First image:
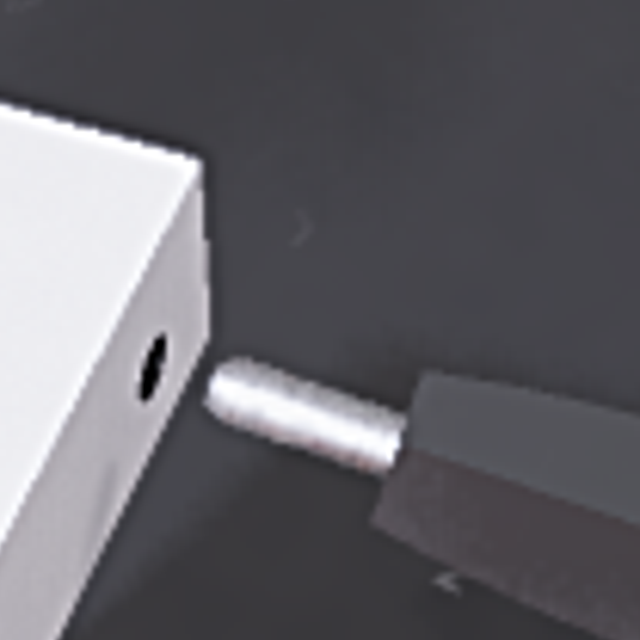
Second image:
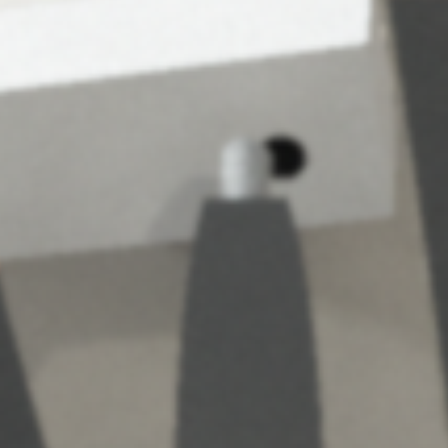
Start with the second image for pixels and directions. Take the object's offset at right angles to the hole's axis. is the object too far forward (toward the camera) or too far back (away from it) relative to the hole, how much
too far forward, 3 mm
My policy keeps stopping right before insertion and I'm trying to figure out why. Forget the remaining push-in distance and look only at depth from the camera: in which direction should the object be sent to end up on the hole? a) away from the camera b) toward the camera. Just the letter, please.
a
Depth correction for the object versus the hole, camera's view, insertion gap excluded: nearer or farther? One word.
farther
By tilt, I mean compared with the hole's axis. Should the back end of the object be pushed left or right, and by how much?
Left, 7°
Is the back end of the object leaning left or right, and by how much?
Right, 7°
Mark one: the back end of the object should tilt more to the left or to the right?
left
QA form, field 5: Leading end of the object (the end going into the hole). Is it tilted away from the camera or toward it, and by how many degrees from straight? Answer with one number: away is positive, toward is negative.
-9°
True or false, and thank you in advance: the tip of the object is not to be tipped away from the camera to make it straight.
False
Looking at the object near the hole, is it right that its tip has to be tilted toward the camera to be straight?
No
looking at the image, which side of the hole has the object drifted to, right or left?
left
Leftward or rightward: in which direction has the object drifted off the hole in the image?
Leftward
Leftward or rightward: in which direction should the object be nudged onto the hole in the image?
Rightward
